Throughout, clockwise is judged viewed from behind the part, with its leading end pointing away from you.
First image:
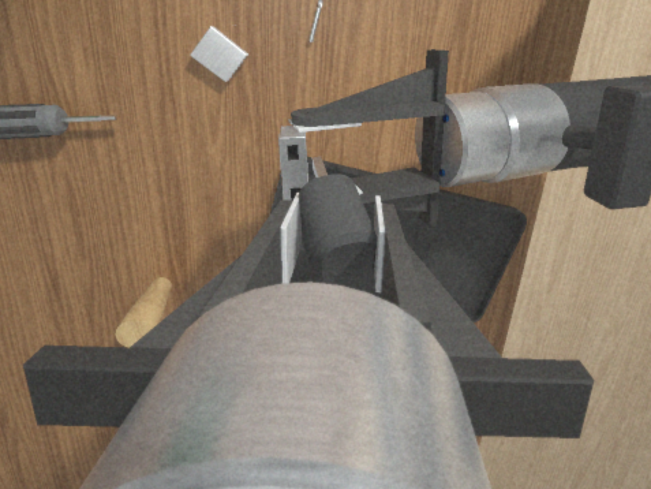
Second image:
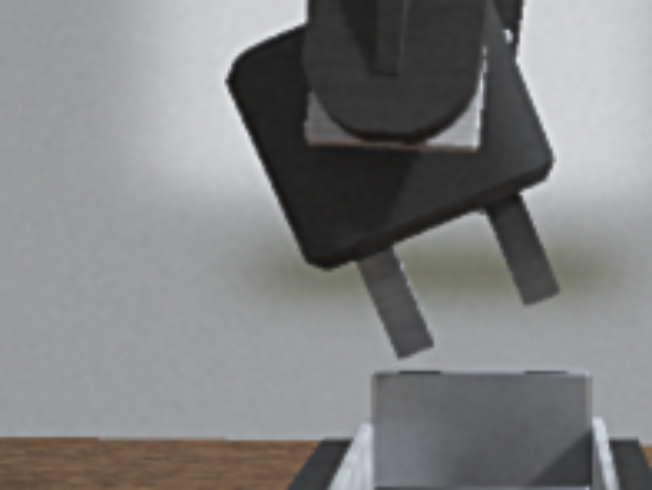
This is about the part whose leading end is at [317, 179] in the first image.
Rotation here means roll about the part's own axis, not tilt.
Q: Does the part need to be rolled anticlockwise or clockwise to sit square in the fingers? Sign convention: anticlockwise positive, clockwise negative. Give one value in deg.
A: 0
